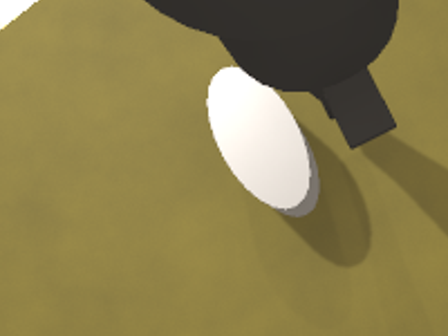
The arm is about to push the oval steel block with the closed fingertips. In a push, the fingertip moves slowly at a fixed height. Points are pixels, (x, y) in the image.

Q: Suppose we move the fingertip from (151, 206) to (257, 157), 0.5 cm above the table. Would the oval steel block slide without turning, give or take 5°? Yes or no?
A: Yes
